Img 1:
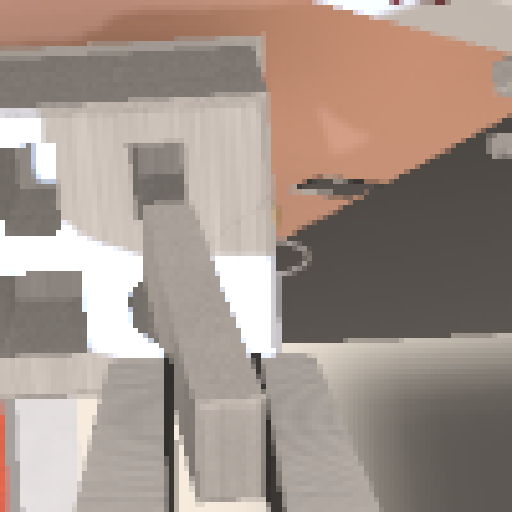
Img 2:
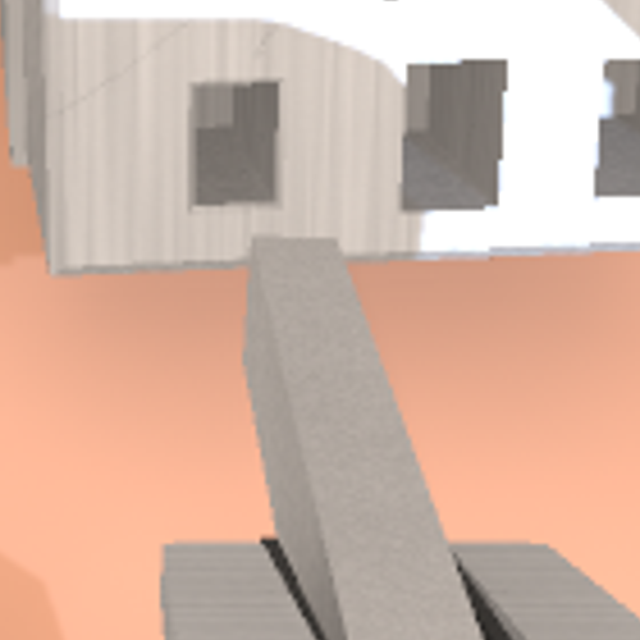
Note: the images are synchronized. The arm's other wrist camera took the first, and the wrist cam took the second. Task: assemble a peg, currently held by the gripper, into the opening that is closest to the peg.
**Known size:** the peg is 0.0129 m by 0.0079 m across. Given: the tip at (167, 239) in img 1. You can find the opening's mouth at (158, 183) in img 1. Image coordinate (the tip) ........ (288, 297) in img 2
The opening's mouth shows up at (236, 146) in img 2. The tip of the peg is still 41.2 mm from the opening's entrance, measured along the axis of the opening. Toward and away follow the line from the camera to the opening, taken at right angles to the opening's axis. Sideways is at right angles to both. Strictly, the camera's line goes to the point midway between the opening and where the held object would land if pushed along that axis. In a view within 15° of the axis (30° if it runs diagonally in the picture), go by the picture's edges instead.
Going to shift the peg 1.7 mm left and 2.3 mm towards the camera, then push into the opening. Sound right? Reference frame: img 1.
Not yet. That move goes the wrong way. Swing the peg's tail end 5° left, pivoting on its tip. Turn it 3° counterclockwise, as seen from its tail end. Shift the peg 1.7 mm left and 2.3 mm away from the camera. Then slide it straight in.
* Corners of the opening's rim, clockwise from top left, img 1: (130, 147), (181, 144), (186, 218), (136, 221)
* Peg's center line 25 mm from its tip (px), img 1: (183, 292)
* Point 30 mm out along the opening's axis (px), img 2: (285, 235)
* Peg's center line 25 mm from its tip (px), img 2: (318, 411)
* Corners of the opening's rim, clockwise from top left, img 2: (195, 87), (279, 83), (277, 204), (194, 208)
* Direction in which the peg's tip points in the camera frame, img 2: [0.08, -0.35, 0.93]
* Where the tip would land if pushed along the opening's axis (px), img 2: (220, 164)
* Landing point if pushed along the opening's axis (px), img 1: (167, 171)
